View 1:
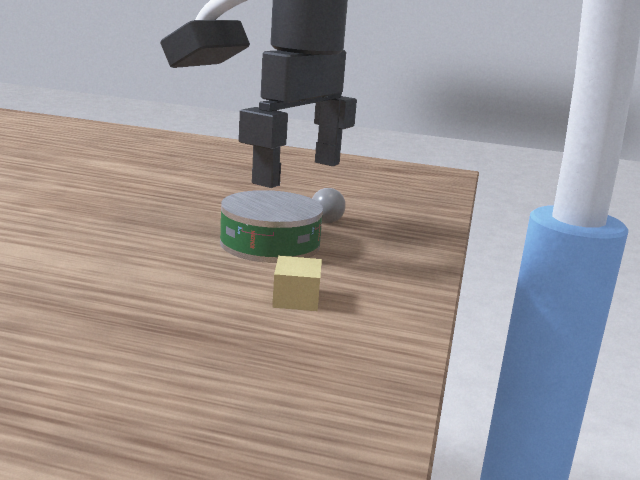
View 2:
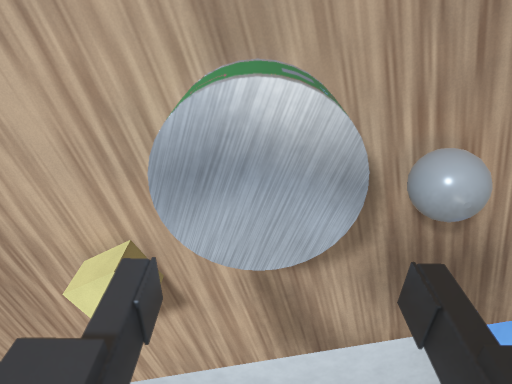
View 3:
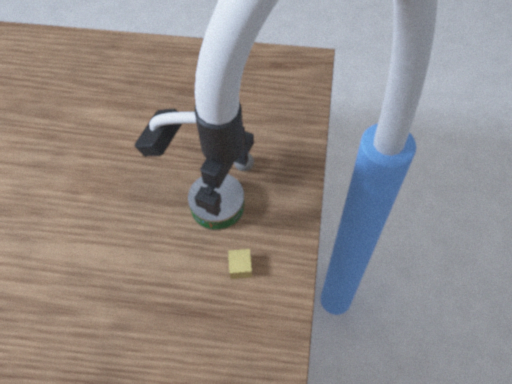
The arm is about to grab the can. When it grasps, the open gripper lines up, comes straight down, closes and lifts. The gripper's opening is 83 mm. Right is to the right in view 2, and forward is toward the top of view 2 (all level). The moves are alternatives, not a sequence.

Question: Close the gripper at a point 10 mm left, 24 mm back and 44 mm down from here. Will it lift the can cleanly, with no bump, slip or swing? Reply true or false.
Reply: false

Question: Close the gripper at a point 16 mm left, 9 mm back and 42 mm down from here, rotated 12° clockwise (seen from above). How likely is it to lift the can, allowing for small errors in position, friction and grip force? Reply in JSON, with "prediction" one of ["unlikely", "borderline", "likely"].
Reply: {"prediction": "borderline"}

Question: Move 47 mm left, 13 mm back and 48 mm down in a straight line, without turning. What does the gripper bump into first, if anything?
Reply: The can

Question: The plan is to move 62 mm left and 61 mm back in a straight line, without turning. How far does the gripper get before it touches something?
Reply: All the way

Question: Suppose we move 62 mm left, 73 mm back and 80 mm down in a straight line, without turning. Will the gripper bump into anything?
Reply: Yes
